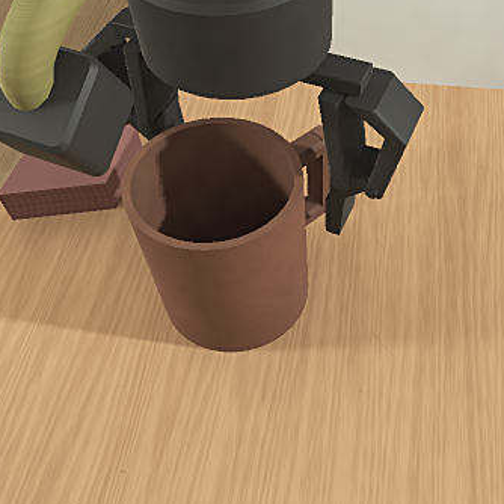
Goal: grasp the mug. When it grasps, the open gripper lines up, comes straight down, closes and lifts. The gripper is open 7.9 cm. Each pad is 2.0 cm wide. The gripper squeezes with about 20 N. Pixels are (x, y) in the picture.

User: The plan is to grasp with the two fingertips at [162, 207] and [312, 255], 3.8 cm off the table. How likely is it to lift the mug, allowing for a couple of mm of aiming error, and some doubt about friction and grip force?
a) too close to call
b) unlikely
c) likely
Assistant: c
